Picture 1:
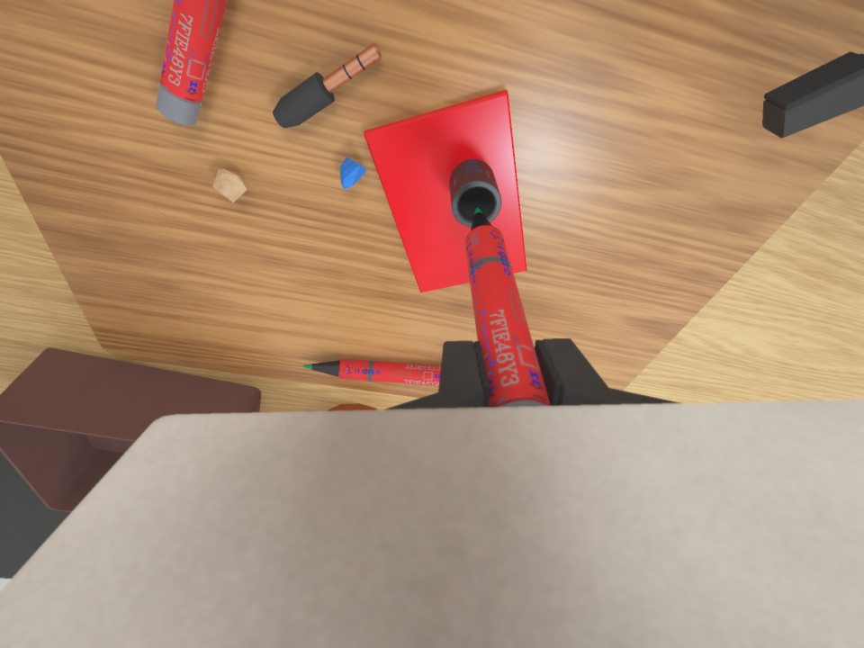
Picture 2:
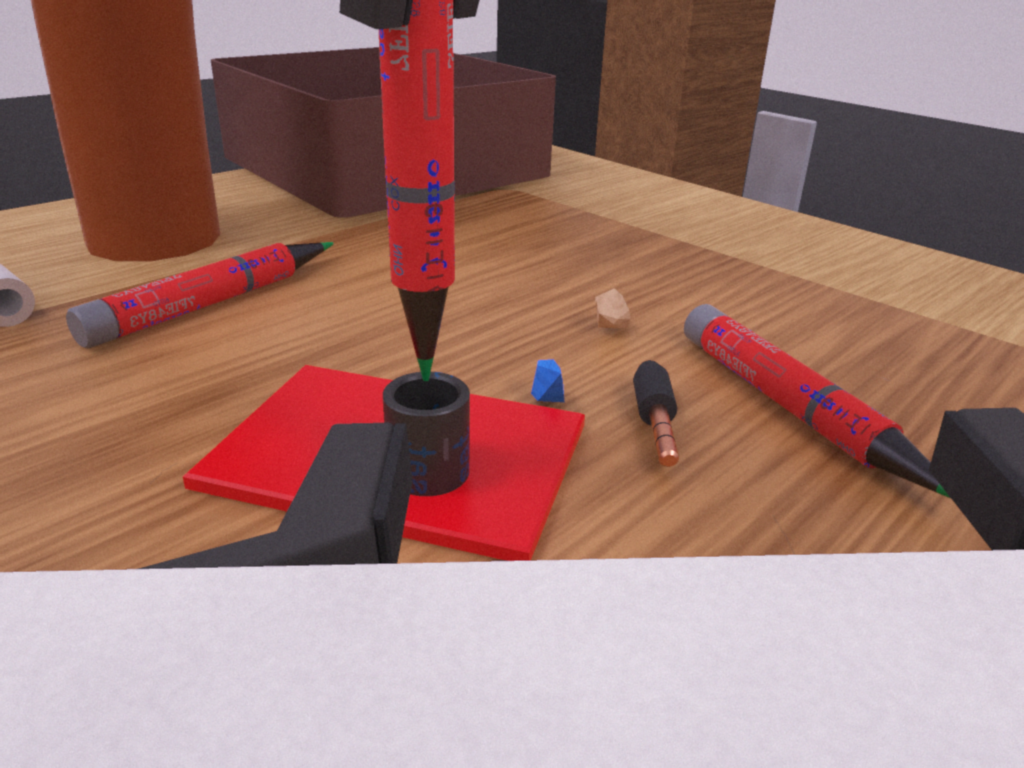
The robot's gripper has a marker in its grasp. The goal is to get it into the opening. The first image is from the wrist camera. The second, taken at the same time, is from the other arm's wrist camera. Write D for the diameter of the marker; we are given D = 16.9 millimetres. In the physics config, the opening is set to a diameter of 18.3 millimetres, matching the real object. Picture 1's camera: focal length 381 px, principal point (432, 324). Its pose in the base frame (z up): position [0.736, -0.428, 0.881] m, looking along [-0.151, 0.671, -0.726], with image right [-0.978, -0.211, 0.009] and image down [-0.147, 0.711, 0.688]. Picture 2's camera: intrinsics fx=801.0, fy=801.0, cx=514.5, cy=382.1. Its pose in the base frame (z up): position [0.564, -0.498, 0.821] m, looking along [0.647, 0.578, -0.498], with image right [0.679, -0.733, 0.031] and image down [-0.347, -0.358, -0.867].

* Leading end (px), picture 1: (477, 209)
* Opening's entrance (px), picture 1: (476, 205)
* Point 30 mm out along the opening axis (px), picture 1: (483, 237)
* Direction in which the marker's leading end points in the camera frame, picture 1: [-0.01, -0.69, 0.73]
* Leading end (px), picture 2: (425, 379)
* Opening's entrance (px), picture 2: (426, 391)
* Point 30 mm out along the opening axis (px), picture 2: (423, 295)
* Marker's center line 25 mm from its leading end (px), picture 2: (423, 298)
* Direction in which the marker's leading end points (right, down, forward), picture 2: [-0.03, 0.87, 0.50]
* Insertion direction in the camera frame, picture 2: [-0.03, 0.87, 0.50]
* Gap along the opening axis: 4 mm
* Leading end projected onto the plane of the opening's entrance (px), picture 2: (426, 391)
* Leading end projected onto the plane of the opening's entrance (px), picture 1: (476, 205)
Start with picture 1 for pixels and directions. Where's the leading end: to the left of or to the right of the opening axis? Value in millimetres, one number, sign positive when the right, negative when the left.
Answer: 0
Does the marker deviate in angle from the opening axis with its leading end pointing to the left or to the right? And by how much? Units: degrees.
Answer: 0 deg
